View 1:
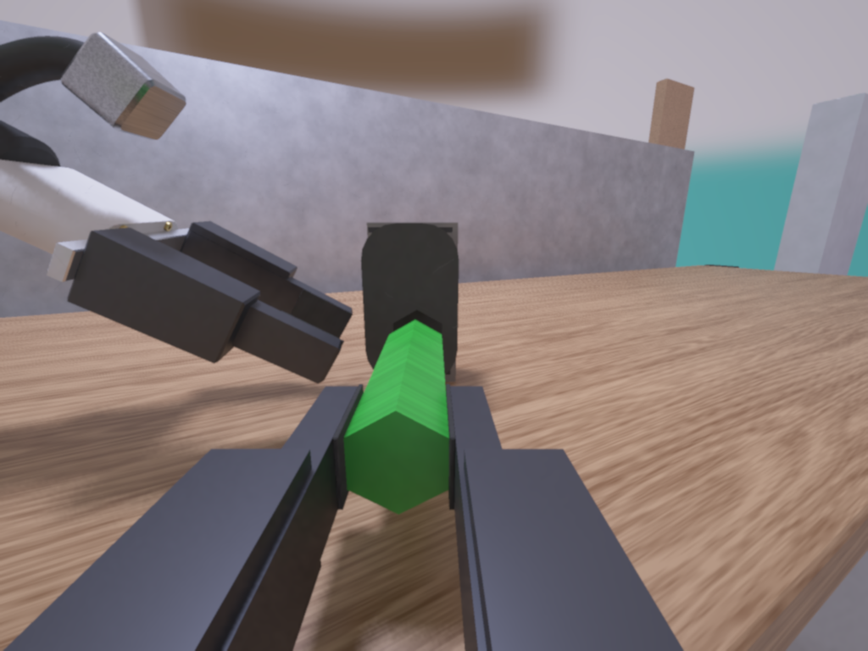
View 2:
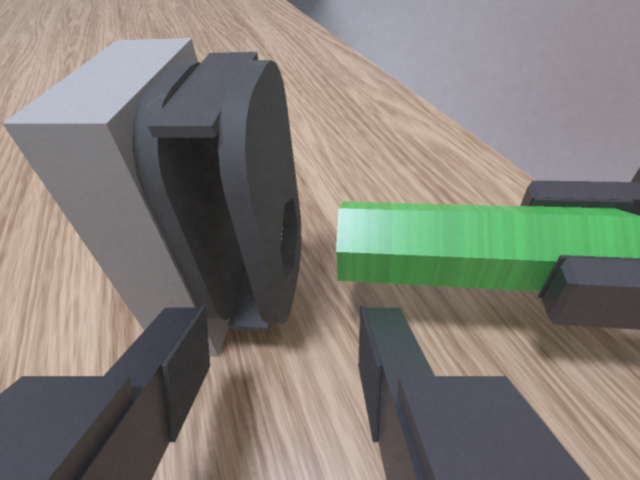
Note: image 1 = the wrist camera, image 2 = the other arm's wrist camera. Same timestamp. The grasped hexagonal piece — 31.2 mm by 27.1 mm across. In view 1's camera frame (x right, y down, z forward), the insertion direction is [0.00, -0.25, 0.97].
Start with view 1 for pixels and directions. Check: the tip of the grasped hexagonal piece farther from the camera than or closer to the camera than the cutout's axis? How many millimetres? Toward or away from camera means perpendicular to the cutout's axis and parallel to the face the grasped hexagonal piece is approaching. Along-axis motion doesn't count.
farther, 0.3 mm

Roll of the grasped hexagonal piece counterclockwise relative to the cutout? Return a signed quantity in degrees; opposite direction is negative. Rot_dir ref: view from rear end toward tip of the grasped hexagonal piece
0.0
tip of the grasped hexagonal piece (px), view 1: (415, 348)
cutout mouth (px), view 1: (417, 337)
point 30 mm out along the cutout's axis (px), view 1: (414, 355)
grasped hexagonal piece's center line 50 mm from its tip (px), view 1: (409, 389)
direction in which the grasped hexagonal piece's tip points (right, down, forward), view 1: [0.00, -0.25, 0.97]
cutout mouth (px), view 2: (289, 237)
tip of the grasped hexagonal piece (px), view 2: (339, 240)
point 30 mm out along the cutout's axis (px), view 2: (368, 240)
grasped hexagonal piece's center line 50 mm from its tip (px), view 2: (477, 245)
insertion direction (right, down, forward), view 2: [-0.99, -0.04, 0.13]
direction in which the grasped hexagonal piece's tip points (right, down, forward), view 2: [-0.99, -0.04, 0.13]
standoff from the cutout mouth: 19.3 mm
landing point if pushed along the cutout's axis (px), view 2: (289, 238)
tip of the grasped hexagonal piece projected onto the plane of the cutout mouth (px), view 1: (417, 338)
